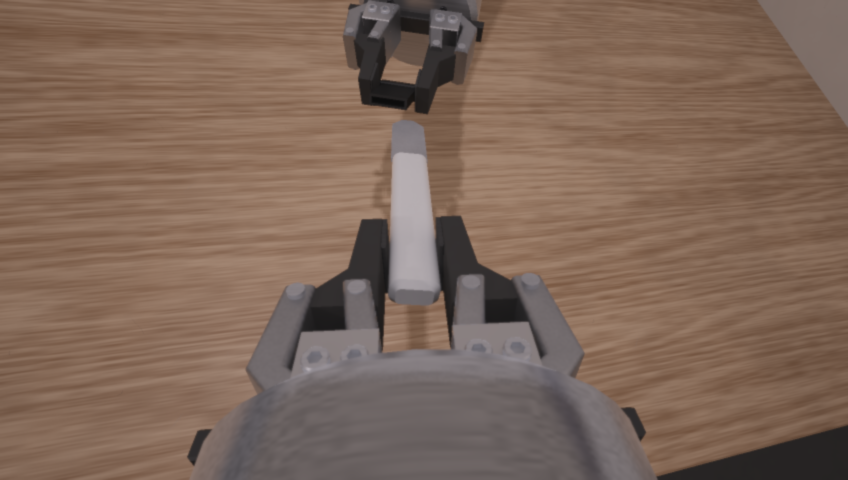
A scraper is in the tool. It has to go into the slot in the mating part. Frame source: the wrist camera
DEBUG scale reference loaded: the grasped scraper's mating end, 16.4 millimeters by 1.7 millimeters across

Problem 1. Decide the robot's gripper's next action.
Tilt the scraper's rear end 10.6° left and 8.2° up in the image, pivoting on its tip. Move the scraper 11 mm left and 9 mm up in the image. Then slide it straight in.

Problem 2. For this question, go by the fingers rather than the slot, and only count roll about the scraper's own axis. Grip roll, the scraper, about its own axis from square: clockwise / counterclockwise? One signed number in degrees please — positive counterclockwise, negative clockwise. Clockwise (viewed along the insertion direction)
-8.1

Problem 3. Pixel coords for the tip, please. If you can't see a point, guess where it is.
(407, 121)

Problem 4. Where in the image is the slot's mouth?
(387, 101)

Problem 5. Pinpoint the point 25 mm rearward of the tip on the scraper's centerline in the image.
(408, 140)

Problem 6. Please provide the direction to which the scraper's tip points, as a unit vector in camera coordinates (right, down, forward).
[-0.05, -0.62, 0.78]

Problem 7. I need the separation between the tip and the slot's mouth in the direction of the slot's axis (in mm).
4

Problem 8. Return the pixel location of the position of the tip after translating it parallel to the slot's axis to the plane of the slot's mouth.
(408, 119)
